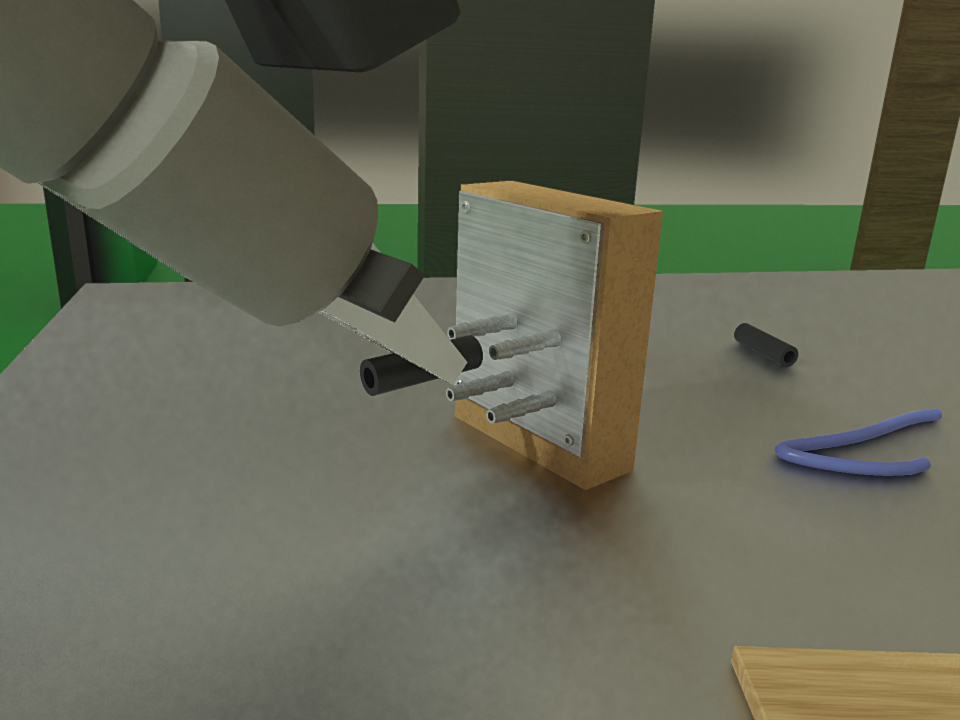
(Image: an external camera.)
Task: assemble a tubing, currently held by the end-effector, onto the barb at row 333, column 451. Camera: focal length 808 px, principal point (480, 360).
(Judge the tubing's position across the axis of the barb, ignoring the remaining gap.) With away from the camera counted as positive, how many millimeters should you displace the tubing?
13.6 mm
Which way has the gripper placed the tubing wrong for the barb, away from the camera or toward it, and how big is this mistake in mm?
Toward the camera, 13.6 mm.
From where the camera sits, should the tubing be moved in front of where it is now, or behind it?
behind
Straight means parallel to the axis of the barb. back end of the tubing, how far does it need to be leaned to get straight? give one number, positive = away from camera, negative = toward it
-2°
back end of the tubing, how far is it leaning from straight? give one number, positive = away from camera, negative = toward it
+2°
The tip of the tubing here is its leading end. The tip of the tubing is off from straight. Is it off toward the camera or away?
toward
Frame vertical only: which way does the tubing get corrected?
Toward the top
